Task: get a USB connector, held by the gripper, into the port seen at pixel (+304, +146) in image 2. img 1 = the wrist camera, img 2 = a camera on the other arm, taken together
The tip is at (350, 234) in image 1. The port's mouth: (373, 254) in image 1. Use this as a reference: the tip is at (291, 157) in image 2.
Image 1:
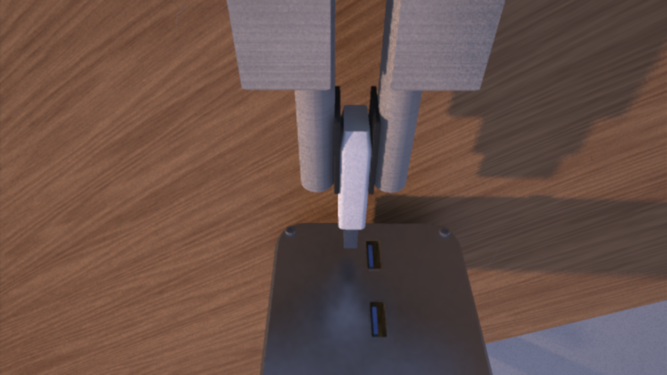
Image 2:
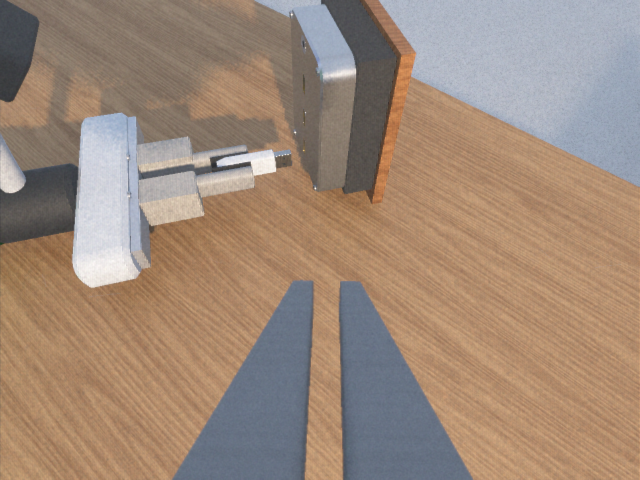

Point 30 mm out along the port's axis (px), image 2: (263, 153)
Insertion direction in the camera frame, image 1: [0.00, 0.70, 0.71]
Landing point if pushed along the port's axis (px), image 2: (307, 154)
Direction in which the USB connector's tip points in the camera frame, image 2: [0.96, -0.21, 0.17]
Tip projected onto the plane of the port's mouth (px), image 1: (349, 254)
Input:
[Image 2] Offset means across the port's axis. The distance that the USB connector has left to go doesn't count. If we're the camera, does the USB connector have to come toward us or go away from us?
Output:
away from us
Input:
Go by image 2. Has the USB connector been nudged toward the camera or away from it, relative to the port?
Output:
Toward it
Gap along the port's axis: 11.9 mm
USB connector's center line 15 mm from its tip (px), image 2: (270, 161)
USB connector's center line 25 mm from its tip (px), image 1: (352, 185)
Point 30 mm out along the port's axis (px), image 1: (379, 200)
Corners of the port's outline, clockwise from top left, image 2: (303, 137), (305, 142), (305, 154), (303, 150)
